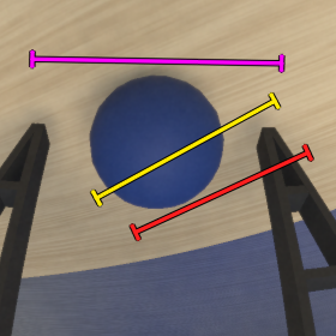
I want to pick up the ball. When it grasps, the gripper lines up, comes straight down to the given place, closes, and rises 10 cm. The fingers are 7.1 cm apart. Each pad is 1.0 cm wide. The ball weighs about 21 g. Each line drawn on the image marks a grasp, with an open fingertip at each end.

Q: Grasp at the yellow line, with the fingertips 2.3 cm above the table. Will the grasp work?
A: Yes
